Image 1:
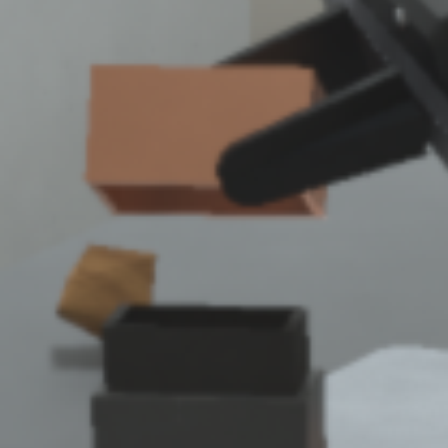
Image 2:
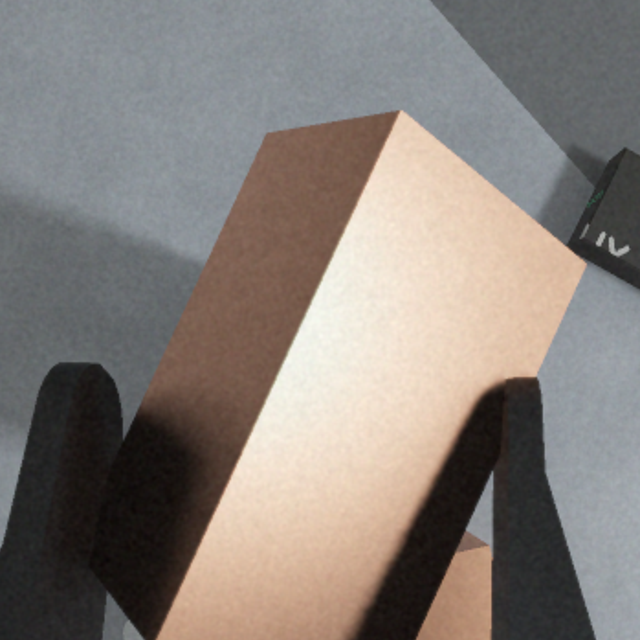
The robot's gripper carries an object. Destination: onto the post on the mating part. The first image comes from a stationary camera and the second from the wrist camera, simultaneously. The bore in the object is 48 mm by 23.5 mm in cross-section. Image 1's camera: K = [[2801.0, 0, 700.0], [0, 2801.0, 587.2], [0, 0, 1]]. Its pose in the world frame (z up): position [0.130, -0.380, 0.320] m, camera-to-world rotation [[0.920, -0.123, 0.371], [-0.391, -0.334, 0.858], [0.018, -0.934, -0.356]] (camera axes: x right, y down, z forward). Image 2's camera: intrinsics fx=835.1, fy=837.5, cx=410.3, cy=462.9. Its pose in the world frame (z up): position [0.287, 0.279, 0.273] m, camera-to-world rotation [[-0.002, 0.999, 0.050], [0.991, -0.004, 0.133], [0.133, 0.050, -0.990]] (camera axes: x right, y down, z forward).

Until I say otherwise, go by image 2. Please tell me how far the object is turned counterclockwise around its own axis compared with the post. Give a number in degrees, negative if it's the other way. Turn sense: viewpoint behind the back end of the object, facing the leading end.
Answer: -1

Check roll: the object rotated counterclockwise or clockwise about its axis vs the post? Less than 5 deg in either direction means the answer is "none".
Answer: none

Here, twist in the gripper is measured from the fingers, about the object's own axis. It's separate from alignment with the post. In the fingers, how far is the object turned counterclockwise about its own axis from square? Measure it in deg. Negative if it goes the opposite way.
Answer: -28

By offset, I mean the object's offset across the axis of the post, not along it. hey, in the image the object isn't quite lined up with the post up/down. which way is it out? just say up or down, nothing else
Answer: down

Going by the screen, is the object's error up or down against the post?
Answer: The error is down on the screen.

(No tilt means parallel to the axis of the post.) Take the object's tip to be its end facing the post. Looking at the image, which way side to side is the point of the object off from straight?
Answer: Left

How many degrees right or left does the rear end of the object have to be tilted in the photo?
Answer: 27° left.

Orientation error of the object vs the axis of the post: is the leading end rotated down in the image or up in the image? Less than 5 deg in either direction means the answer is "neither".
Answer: up

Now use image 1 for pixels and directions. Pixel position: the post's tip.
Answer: [206, 316]

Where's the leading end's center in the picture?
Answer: [207, 200]

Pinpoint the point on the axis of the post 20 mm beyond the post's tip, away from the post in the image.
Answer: [202, 235]

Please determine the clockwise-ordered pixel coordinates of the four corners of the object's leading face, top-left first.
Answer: [84, 181], [306, 185], [325, 218], [112, 215]

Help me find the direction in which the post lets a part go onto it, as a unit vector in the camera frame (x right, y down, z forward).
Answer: [-0.02, 0.93, 0.36]

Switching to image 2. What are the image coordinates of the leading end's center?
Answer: [269, 386]

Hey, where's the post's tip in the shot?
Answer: [253, 378]

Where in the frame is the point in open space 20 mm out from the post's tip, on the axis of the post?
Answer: [245, 371]

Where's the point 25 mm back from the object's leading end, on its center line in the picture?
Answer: [373, 428]

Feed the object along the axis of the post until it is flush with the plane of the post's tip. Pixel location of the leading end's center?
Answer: [275, 394]

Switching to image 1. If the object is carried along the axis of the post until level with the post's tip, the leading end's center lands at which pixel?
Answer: [212, 312]

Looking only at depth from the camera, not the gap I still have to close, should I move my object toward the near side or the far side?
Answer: Toward the near side.

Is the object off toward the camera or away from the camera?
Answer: away from the camera
